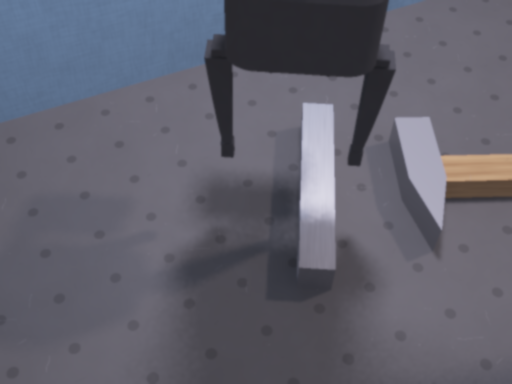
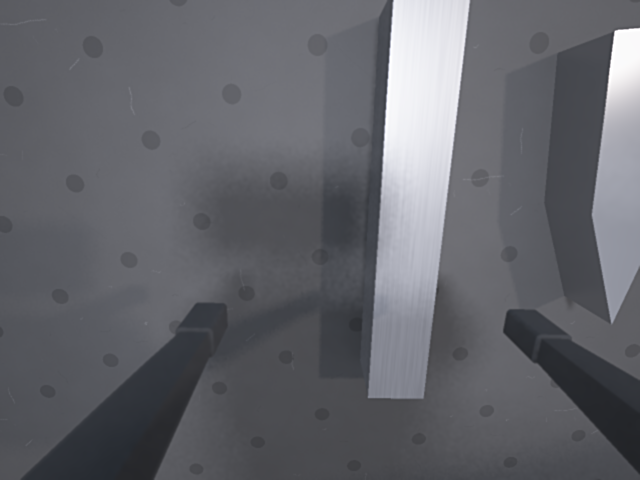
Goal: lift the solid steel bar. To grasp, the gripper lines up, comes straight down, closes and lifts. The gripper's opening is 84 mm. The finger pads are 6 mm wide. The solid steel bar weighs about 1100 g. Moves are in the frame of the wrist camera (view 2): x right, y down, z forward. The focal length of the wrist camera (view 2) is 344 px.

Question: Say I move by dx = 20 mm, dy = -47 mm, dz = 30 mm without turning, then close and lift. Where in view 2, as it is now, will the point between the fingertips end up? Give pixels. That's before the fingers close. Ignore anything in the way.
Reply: (406, 179)

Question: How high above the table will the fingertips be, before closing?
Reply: 34 mm

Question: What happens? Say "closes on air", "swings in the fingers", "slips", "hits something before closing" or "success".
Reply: closes on air
